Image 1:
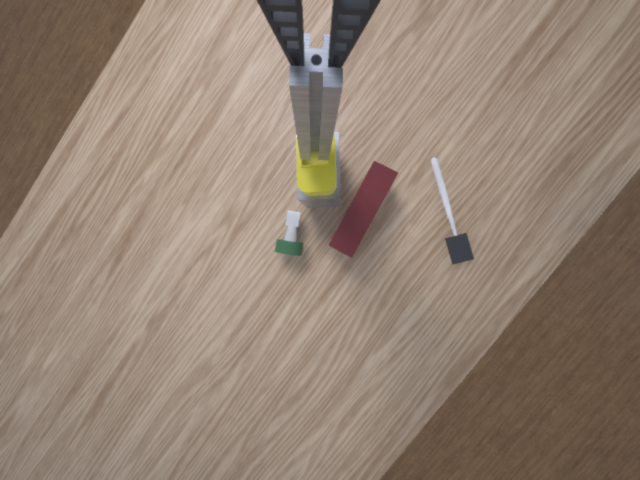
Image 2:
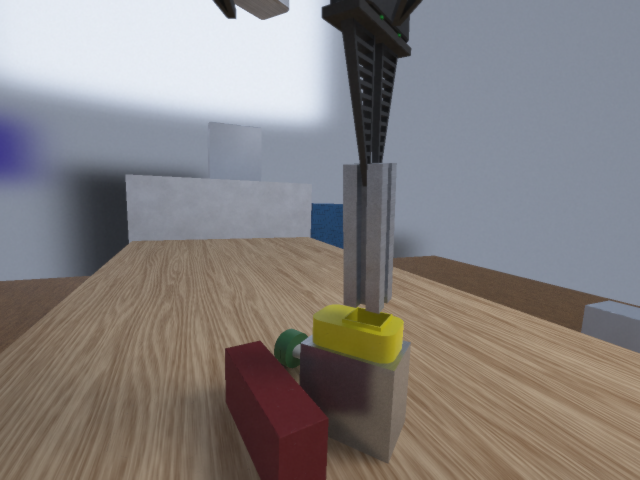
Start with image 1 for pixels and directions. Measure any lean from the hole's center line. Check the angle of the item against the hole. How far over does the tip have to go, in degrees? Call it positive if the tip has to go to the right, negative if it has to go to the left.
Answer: +8°
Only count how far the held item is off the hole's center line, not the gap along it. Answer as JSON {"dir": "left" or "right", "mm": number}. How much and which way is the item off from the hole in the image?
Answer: {"dir": "right", "mm": 2}
